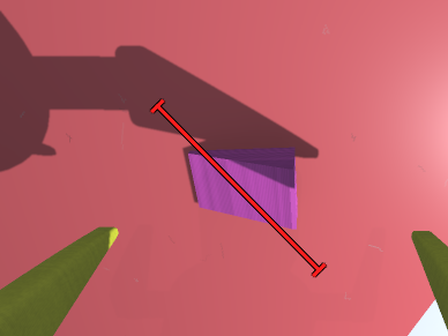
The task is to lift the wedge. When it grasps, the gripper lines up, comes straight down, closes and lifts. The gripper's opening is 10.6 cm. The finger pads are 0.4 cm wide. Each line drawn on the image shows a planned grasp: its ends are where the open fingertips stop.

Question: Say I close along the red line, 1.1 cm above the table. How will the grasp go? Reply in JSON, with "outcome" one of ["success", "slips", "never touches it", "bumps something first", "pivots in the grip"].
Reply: {"outcome": "slips"}
